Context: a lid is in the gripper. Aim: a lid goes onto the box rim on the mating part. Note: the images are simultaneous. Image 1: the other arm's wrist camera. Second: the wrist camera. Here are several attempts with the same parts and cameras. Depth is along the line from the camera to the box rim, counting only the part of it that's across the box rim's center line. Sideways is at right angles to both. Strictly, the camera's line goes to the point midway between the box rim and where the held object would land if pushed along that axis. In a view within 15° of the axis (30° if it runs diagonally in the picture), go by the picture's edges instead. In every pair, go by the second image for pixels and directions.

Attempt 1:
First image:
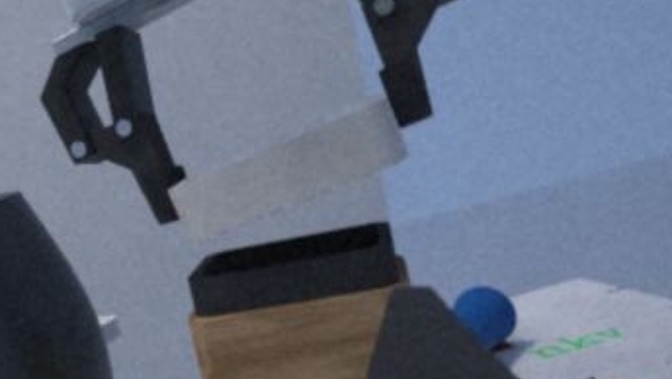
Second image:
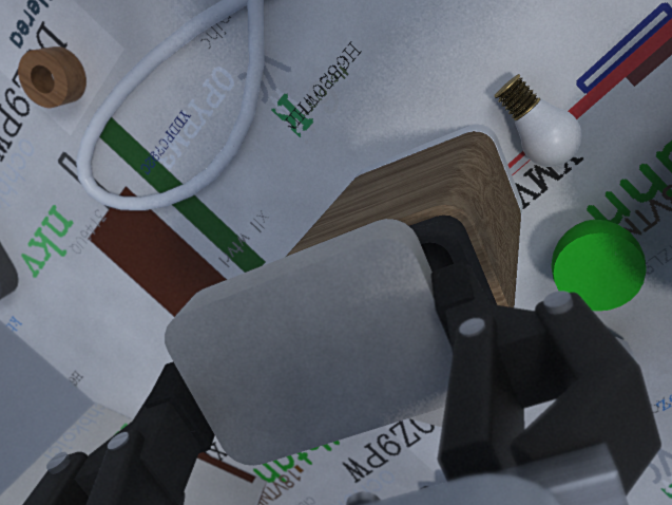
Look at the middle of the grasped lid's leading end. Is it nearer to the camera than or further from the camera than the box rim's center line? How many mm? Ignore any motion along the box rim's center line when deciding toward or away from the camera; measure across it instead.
nearer, 1 mm

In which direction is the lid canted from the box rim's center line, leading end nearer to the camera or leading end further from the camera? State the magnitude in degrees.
further, 8.8°

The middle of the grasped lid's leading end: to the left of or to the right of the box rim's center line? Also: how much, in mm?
left, 11 mm
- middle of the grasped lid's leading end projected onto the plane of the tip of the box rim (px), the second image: (342, 298)
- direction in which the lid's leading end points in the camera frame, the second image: [0.10, -0.33, 0.94]

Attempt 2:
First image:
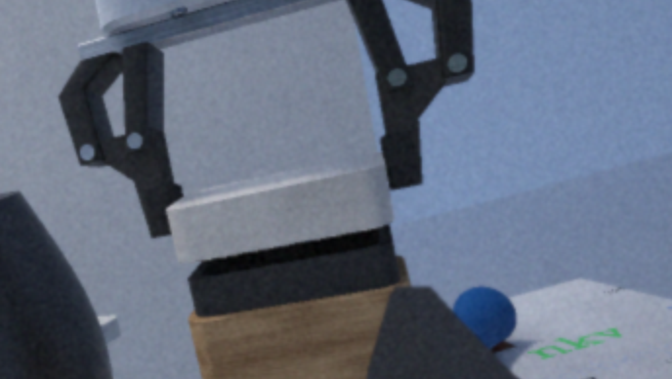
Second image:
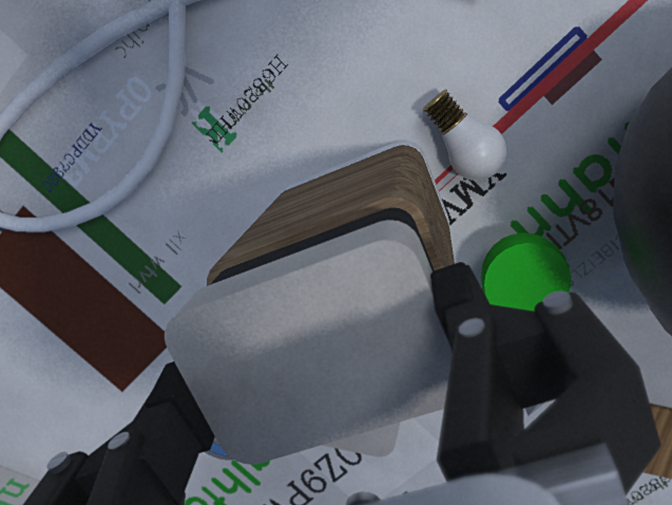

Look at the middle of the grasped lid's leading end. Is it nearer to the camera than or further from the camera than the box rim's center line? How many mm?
0 mm

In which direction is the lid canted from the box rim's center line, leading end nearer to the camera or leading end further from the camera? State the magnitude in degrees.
0.0°

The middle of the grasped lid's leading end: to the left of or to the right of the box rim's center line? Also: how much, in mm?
0 mm
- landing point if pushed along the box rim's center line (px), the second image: (326, 321)
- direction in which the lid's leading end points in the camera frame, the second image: [0.10, -0.33, 0.94]

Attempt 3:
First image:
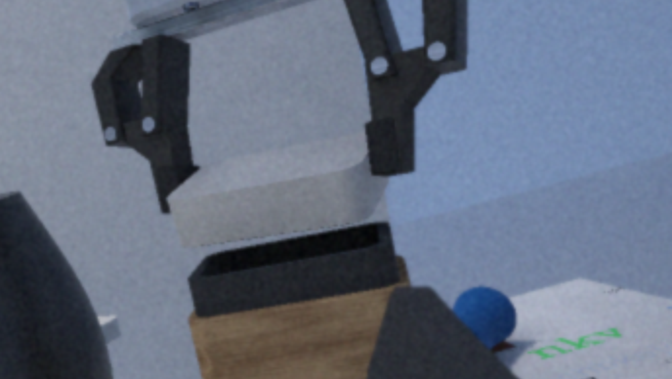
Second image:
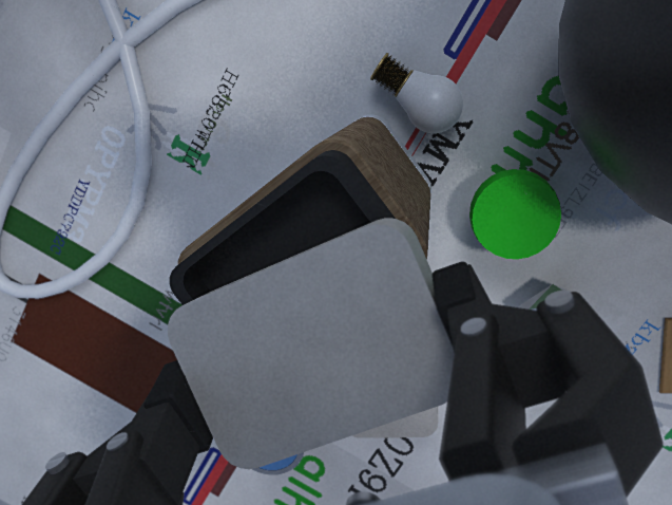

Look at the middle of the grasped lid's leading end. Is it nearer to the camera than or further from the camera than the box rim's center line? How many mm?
further, 5 mm

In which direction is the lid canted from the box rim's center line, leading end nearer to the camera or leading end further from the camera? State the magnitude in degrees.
further, 4.8°

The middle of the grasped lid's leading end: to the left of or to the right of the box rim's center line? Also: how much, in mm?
right, 15 mm
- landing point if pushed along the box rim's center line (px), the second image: (331, 320)
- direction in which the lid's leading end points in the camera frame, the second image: [0.20, -0.16, 0.97]

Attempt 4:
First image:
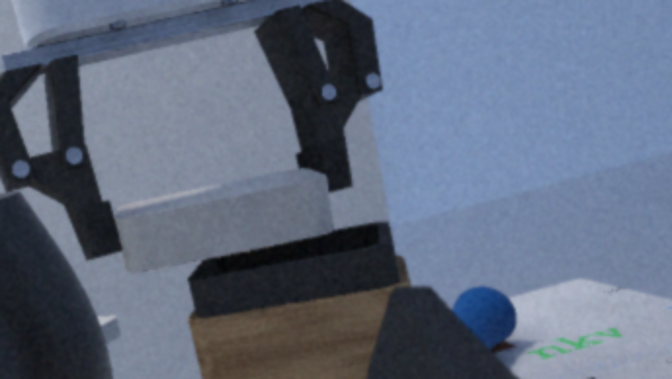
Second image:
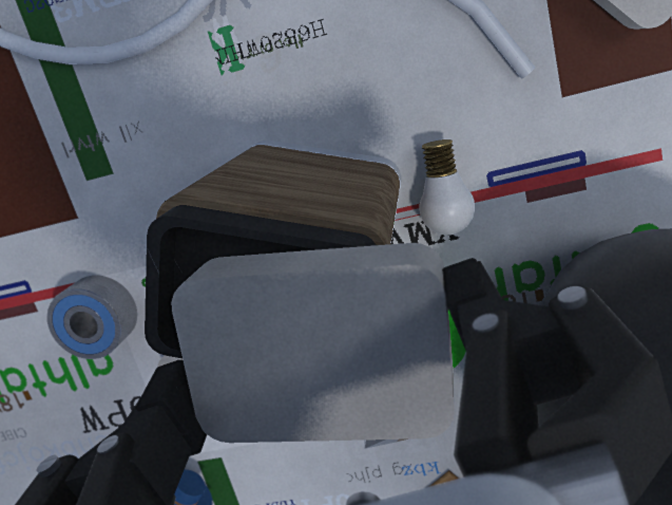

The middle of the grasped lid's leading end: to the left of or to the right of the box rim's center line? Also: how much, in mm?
right, 18 mm
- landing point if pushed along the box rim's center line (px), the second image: (328, 321)
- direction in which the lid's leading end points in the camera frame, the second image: [0.14, -0.32, 0.94]
